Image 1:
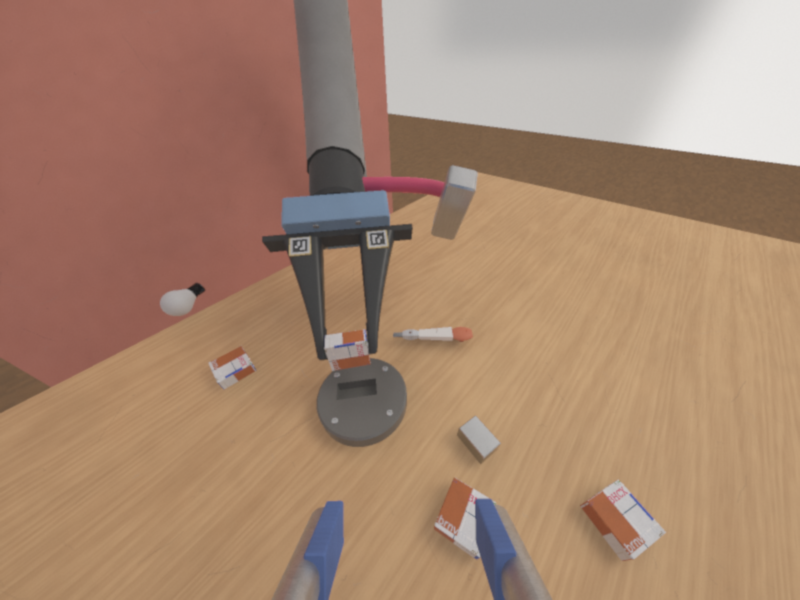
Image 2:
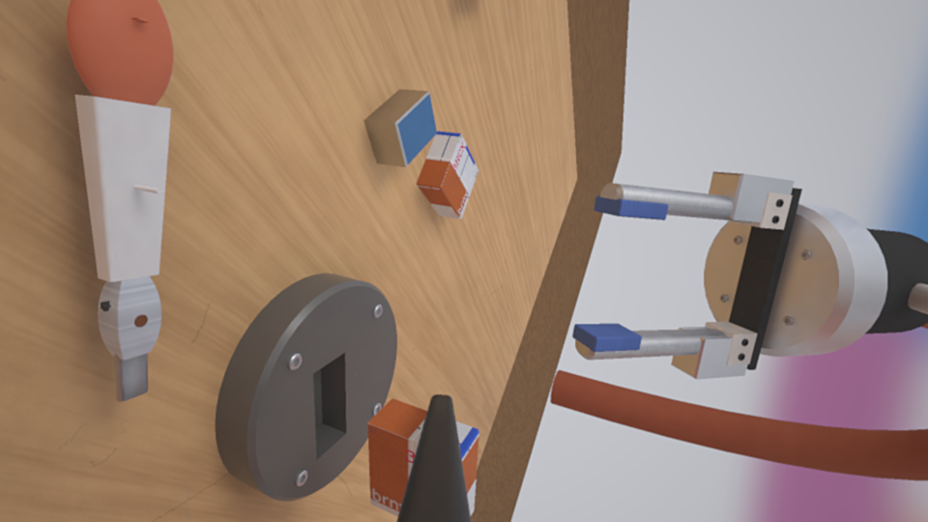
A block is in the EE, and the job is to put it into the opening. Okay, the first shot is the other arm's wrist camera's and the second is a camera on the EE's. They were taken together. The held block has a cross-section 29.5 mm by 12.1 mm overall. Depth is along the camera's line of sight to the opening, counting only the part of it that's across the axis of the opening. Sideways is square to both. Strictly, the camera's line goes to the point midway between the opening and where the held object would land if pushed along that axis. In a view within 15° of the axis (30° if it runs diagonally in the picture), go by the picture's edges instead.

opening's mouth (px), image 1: x=356, y=388
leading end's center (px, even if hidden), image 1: x=351, y=361
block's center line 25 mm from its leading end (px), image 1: x=346, y=341
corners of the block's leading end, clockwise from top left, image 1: x=333, y=359, x=368, y=353, x=369, y=364, x=333, y=370
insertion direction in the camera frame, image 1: [0.02, 0.73, 0.69]
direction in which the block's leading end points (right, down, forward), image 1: [0.02, 0.73, 0.69]
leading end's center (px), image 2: x=380, y=450
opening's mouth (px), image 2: x=331, y=405
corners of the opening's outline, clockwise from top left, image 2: x=313, y=373, x=345, y=352, x=346, y=433, x=316, y=460
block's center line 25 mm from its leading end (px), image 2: x=456, y=482
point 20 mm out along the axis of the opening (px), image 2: x=381, y=425
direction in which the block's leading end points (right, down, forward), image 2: [-0.90, -0.19, 0.38]
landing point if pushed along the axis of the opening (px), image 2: x=311, y=422
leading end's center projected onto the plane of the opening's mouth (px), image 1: x=356, y=379
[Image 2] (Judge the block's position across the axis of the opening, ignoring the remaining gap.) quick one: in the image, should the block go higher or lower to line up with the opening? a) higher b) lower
a
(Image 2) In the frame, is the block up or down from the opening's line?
It's down from the line in the frame.
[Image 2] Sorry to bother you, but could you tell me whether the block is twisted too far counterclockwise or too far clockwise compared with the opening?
Counterclockwise
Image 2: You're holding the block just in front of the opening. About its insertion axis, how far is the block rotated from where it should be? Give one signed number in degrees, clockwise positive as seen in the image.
-3°
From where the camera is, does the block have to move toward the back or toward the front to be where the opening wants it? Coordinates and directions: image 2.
back
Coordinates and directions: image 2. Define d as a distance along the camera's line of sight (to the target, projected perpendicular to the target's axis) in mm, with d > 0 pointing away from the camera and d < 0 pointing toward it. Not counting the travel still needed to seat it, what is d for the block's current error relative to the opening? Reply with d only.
-6
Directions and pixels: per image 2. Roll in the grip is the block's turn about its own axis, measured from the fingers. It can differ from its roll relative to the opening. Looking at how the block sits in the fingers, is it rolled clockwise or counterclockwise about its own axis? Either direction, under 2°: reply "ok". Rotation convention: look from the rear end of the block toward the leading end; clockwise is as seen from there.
counterclockwise
